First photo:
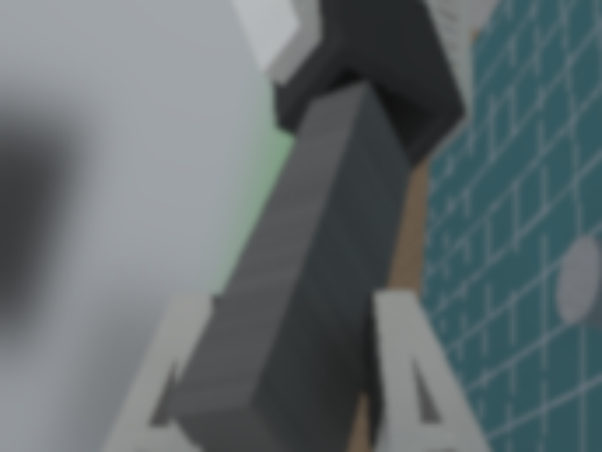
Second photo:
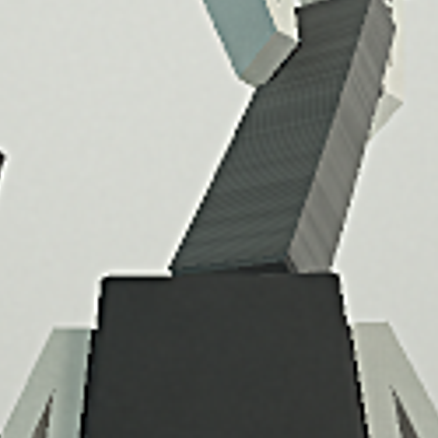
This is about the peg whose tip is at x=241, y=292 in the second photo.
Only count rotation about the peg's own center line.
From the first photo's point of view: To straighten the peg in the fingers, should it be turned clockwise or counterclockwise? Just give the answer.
clockwise
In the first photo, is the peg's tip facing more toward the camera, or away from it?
away
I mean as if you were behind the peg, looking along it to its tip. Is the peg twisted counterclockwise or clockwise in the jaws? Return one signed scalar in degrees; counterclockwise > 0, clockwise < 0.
27
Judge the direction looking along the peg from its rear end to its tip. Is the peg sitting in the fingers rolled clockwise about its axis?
no
